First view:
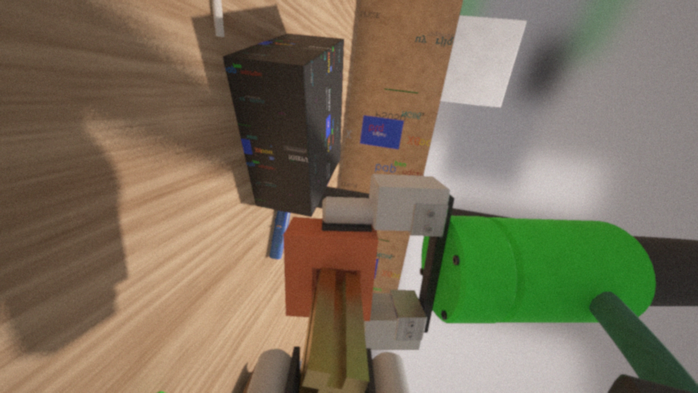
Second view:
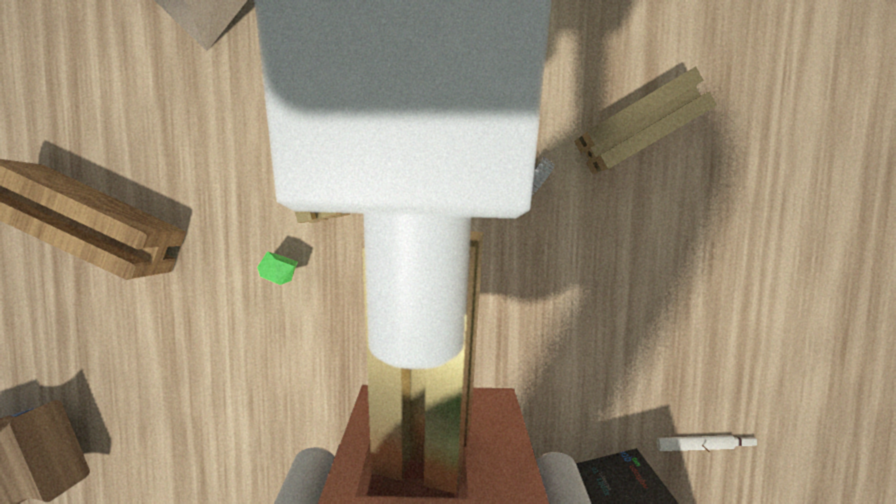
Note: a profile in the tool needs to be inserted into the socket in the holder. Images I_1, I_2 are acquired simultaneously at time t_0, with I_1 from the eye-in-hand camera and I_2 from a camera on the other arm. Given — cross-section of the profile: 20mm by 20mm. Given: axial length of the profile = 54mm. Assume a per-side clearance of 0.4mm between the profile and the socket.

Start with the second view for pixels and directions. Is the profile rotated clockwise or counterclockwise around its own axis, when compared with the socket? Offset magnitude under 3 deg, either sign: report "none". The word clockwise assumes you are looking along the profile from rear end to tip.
Clockwise

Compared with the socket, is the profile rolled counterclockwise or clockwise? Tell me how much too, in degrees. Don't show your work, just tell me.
Clockwise, 13 deg

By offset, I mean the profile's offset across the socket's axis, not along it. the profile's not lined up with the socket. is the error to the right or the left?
to the right

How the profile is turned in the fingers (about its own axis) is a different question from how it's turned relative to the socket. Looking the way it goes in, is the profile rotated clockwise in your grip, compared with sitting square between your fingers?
Yes

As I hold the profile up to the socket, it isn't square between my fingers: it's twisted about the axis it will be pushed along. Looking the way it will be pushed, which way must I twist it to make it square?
Counterclockwise

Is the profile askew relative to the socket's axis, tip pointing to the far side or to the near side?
Far side

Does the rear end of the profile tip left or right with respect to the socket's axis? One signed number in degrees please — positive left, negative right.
0

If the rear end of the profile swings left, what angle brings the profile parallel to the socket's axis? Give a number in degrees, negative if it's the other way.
0
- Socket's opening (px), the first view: (335, 289)
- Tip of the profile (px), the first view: (335, 287)
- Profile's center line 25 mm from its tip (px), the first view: (333, 325)
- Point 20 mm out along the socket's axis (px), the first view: (332, 318)
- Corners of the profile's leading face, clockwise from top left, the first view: (321, 266), (359, 276), (348, 306), (312, 298)
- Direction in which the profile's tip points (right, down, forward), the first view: [-0.02, -0.34, 0.94]
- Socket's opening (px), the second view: (416, 452)
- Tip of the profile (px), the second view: (425, 447)
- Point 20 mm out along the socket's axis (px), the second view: (417, 383)
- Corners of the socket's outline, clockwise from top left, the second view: (382, 421), (456, 422), (459, 490), (366, 489)
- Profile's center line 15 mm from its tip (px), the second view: (426, 398)
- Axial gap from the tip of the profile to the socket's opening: 2 mm
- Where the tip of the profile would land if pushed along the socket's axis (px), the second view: (425, 452)
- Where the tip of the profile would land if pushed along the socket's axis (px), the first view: (335, 285)
